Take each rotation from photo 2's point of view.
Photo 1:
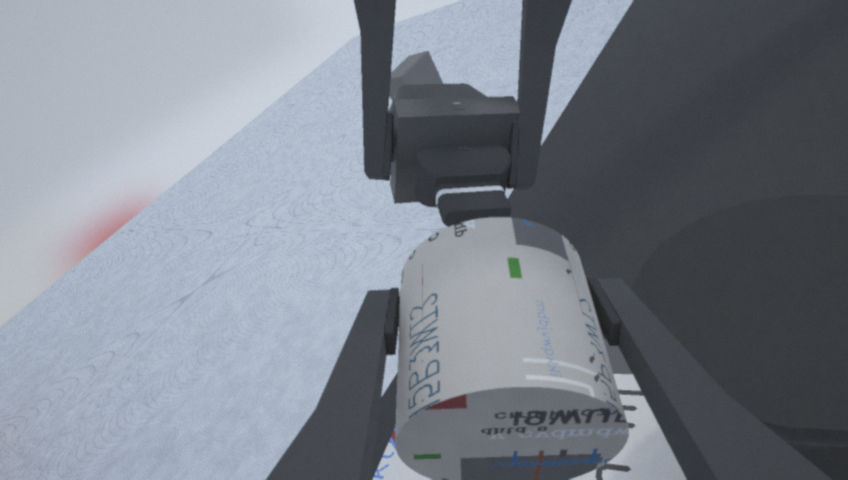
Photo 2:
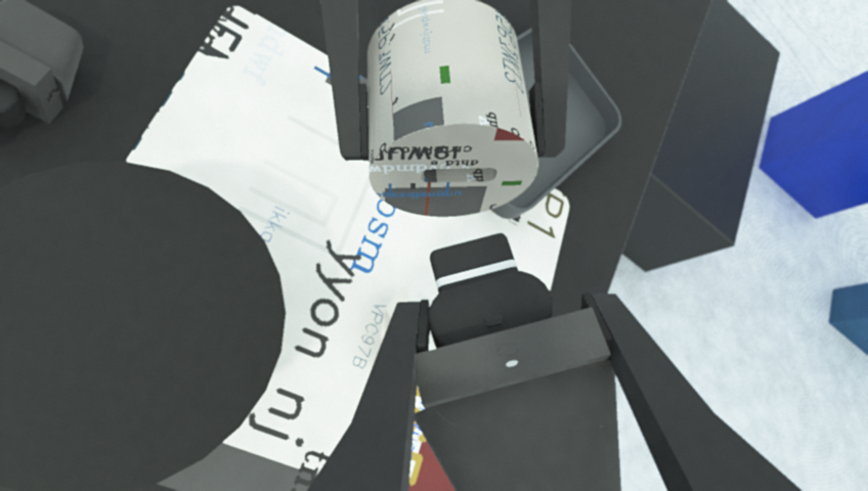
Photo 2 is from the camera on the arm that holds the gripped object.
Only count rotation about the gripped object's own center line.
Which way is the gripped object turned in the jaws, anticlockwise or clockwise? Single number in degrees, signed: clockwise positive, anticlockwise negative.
-1

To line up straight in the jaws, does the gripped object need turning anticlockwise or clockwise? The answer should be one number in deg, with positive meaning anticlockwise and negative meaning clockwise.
-1
